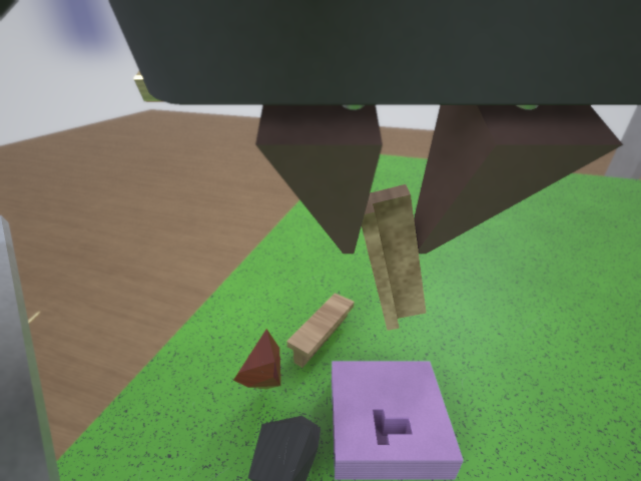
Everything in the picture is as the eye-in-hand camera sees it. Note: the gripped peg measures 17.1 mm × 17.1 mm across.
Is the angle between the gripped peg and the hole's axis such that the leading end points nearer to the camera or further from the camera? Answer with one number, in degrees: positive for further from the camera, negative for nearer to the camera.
+10
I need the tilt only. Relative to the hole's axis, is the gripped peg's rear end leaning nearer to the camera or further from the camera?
nearer
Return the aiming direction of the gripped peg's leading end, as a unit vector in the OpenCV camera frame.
[0.27, 0.77, 0.58]
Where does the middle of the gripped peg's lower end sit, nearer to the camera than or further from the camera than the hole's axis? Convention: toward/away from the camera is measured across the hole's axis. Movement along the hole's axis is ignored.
further
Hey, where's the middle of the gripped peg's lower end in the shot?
[403, 310]
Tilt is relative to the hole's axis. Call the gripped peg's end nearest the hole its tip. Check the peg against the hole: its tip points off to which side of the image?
Right
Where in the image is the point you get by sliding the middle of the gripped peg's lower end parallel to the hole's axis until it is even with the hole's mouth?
[387, 403]
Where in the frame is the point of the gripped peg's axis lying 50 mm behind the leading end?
[385, 213]
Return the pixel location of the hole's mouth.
[392, 425]
